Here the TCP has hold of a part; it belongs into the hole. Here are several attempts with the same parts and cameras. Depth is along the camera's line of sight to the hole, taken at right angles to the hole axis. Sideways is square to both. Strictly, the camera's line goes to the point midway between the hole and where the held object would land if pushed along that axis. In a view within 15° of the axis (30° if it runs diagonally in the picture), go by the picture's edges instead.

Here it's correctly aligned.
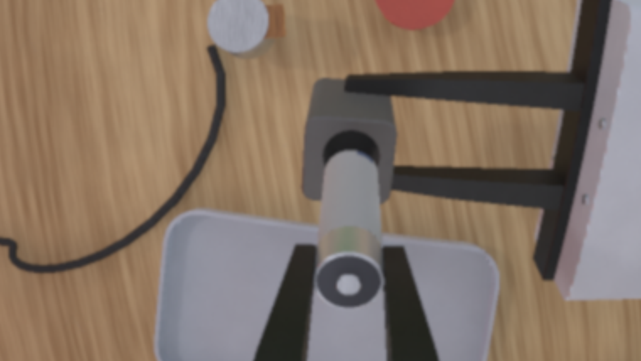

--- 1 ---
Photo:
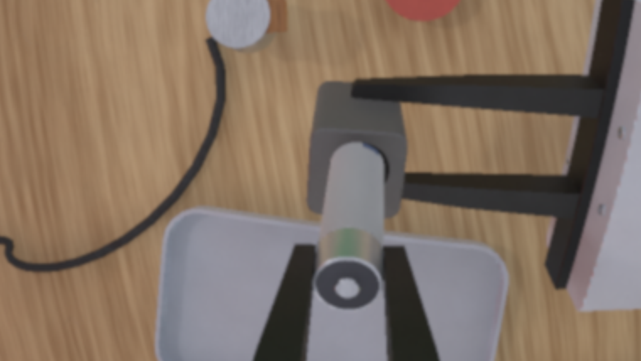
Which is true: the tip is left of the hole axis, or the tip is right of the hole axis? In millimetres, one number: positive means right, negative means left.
-0.8
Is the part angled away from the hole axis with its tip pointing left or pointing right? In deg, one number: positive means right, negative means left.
+2.0
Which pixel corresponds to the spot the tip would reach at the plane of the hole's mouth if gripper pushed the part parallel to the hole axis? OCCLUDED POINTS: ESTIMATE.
(356, 163)

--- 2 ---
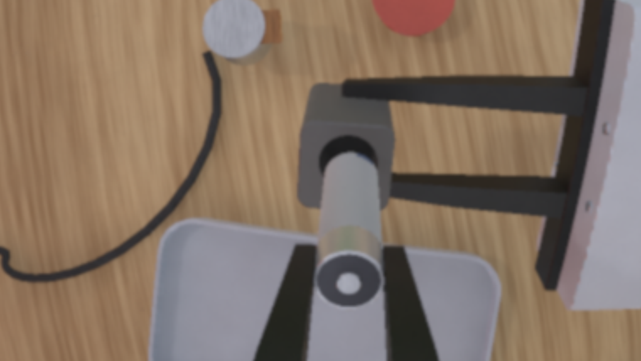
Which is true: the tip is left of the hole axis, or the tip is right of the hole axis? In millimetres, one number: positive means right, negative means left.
+1.1
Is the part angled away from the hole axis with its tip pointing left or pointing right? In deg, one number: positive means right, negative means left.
0.0
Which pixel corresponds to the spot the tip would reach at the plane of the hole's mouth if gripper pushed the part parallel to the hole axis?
(351, 167)

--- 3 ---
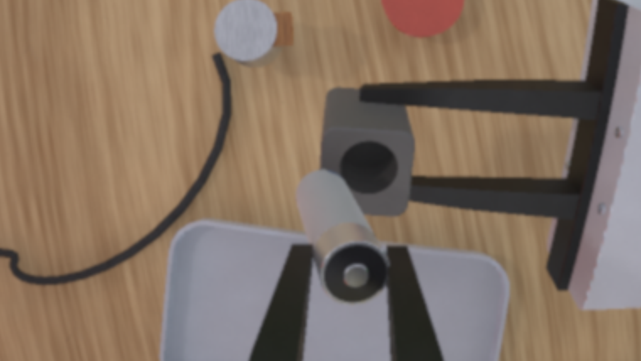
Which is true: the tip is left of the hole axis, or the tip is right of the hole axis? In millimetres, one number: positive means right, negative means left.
-16.5
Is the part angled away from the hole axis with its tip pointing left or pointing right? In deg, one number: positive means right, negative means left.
-9.8
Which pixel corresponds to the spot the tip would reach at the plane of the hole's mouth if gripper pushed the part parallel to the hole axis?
(322, 181)

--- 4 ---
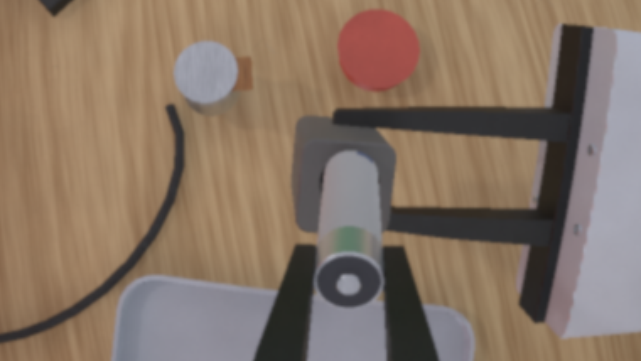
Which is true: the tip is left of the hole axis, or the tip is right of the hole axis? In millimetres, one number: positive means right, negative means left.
+1.7
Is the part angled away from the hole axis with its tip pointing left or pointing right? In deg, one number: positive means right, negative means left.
+11.0
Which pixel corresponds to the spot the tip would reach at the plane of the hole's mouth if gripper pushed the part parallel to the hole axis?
(350, 172)

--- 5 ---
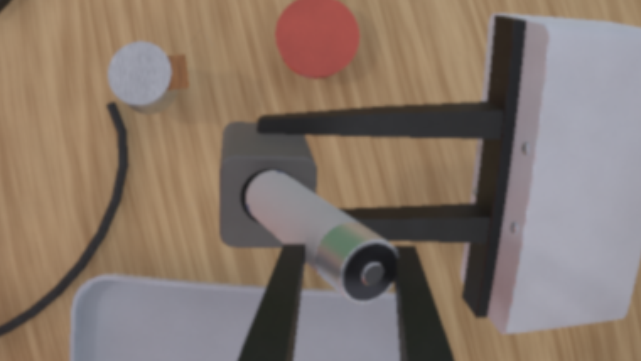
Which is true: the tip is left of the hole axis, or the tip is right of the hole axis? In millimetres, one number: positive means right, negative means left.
0.0
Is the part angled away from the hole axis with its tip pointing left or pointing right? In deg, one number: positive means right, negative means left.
-20.4
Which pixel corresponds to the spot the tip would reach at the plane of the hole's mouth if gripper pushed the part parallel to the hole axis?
(269, 192)
